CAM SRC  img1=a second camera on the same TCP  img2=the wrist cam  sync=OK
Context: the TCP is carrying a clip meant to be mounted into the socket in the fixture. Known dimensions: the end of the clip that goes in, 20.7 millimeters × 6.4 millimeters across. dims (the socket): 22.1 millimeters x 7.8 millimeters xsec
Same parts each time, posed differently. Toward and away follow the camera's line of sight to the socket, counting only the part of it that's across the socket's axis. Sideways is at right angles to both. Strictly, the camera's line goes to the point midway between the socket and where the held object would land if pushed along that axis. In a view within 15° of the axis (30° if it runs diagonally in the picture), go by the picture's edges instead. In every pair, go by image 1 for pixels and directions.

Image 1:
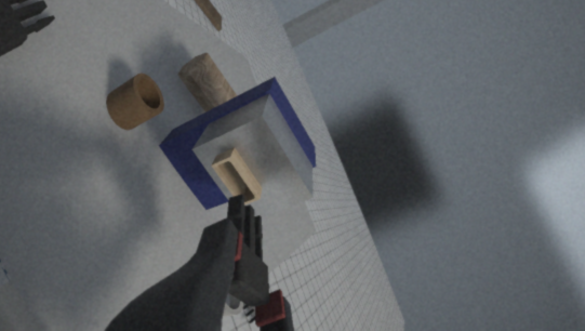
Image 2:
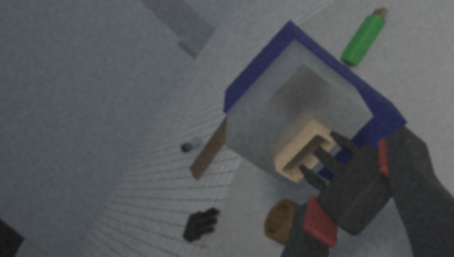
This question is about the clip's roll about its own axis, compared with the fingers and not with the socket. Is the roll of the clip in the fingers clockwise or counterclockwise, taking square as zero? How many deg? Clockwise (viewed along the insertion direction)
clockwise, 7°

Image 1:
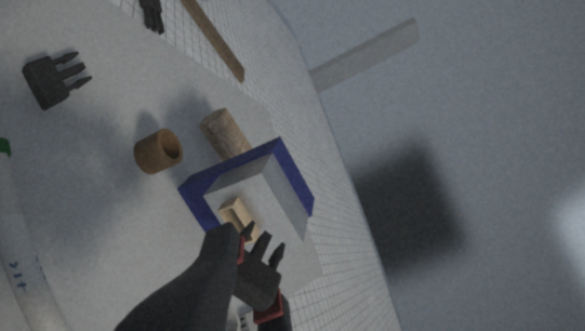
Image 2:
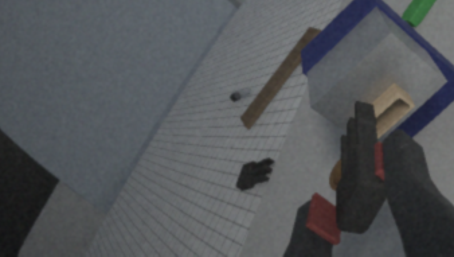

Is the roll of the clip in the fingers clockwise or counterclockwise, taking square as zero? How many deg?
counterclockwise, 27°
